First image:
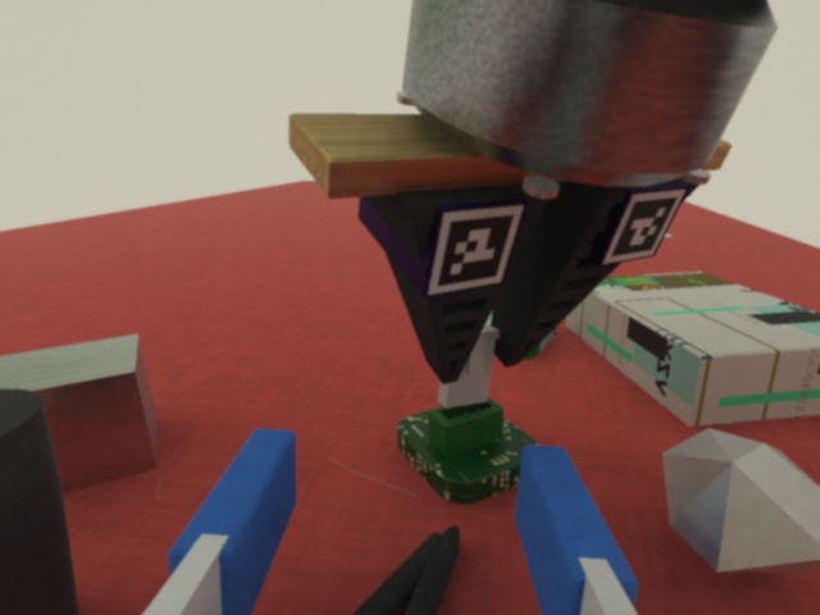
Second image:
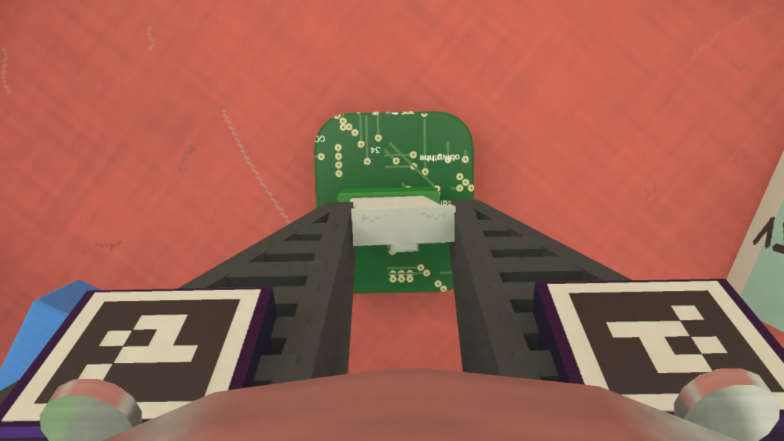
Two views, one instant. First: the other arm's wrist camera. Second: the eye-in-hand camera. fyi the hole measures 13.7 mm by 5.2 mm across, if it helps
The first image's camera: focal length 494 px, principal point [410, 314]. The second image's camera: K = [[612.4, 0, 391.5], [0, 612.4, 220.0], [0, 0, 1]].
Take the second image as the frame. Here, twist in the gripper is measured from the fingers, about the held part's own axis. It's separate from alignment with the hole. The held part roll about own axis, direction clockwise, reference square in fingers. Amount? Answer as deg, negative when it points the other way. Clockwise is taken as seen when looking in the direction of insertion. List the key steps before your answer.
Across its tip, its midline runs from [350, 211] to [425, 208]
Square in the fingers, that would run from [350, 211] to [425, 208]
So it's rolled about 0°
So: 0
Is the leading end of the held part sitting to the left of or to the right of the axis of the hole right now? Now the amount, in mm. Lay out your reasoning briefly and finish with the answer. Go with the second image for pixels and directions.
Tip at [387, 210], hole at [389, 218]
Gap along the axis ≈ 1.2 mm
Pushed straight in, it lands at [388, 209]
Its miss has a component of 0.9 px to the left
Scale that way ≈ 5.75 px/mm
Offset = 0.9 / 5.75 = 0.2 mm
So: 0.2 mm left
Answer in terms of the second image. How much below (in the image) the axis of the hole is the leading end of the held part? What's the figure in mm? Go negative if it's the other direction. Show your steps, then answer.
Tip at [387, 210], hole at [389, 218]
Gap along the axis ≈ 1.2 mm
Pushed straight in, it lands at [388, 209]
Its miss has a component of 9.6 px toward the top of the picture
Scale that way ≈ 5.71 px/mm
Offset = 9.6 / 5.71 = 1.7 mm
So: -1.7
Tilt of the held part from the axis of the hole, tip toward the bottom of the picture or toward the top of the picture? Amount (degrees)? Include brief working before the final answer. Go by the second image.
Tip at [387, 210]
20 mm back along its center line: [404, 226]
If it were straight, that would be at [385, 227]
The difference has a component of 1.5 px toward the top of the picture
At about 7.09 px/mm, that's 1.5 / 7.09 = 0.2 mm
Its rear end leans asin(0.2 / 20) = 1° that way, so its tip points toward the bottom of the picture
So: 1 deg down
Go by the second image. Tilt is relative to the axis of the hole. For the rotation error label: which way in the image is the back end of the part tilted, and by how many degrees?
Right, 8°
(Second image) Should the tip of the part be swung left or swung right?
It should be swung right.
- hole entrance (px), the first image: [466, 408]
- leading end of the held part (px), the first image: [462, 402]
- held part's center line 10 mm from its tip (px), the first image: [466, 366]
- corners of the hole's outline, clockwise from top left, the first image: [438, 411], [482, 398], [493, 406], [449, 420]
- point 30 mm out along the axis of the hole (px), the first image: [467, 298]
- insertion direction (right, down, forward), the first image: [0.03, 0.95, 0.32]
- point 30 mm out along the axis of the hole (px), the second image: [384, 251]
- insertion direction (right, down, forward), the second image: [0.01, -0.14, 0.99]
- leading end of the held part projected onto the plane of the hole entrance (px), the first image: [462, 406]
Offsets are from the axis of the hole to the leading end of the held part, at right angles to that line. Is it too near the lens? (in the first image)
No
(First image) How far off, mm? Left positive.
1.0 mm
